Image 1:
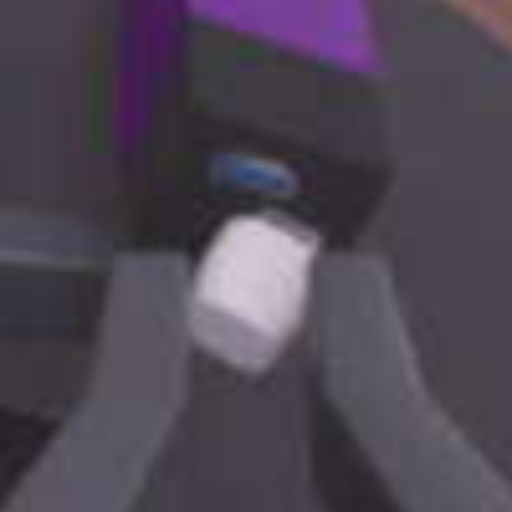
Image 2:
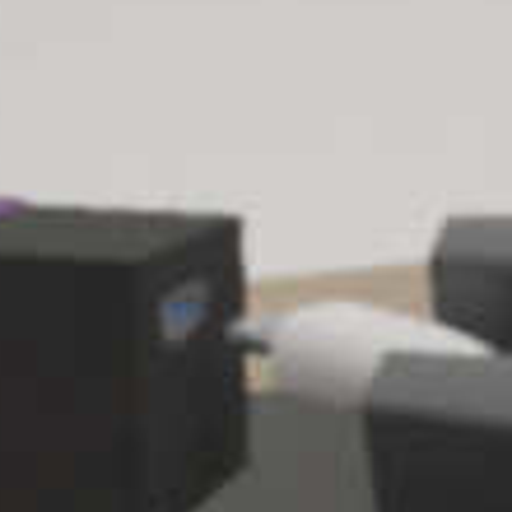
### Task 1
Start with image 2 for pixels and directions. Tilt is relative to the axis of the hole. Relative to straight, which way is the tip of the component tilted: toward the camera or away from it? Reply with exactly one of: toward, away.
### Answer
away
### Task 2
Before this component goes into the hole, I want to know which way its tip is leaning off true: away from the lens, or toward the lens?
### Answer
Away from the lens
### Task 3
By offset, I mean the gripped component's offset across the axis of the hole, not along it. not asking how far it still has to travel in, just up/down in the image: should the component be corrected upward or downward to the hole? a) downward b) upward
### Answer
b
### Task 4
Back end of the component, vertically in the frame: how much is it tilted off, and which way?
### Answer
9°, down
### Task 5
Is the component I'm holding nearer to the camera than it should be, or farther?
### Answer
It's farther than it should be.
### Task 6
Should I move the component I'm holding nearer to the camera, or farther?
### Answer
I should move it nearer.
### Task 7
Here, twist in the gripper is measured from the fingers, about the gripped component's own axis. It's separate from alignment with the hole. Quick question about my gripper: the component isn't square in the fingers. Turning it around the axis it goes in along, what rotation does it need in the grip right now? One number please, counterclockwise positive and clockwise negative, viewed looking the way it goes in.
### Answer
24°
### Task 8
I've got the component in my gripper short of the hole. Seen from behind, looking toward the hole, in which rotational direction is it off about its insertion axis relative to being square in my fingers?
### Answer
Clockwise
